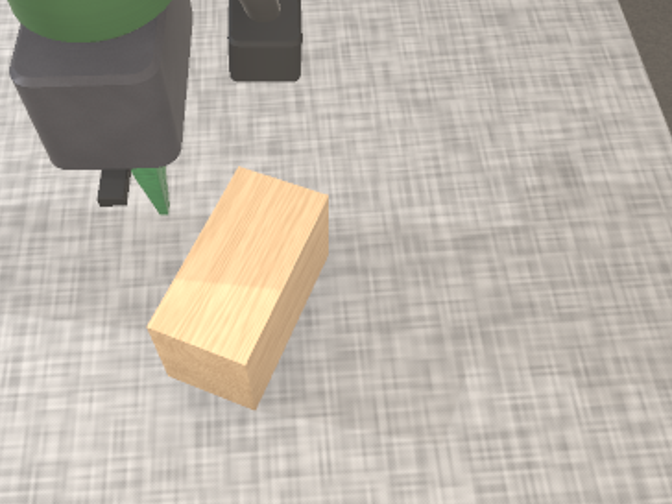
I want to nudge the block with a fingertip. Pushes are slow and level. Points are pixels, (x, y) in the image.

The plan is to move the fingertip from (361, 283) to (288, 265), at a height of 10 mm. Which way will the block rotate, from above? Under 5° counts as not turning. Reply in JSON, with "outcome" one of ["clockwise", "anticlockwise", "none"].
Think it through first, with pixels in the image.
In the image, it goes mostly left.
The center of mass is at (246, 287). Projected to the push's height, it's at (250, 304).
The push's line passes above the center of mass.
Pushing left, above the center of mass, turns it counterclockwise.
Answer: {"outcome": "anticlockwise"}
